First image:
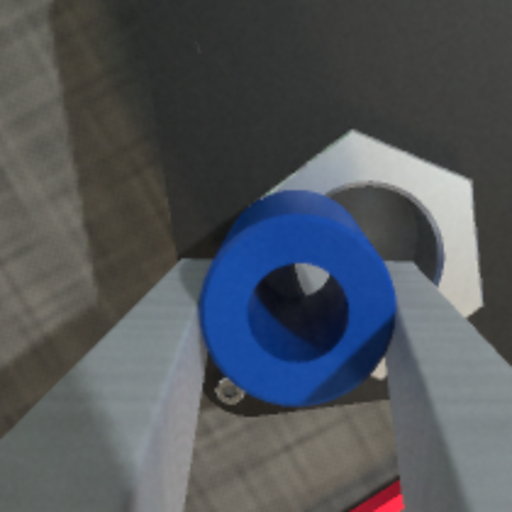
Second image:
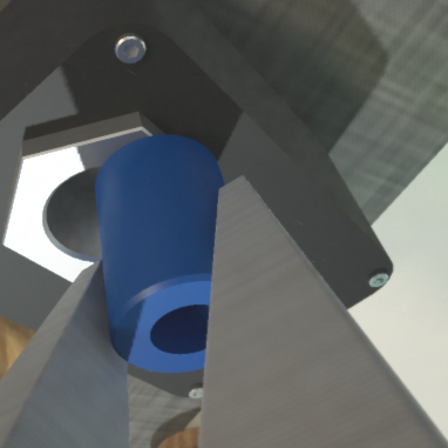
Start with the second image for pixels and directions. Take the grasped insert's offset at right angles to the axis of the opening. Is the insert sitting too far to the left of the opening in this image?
No
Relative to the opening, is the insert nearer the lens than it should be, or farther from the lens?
Nearer
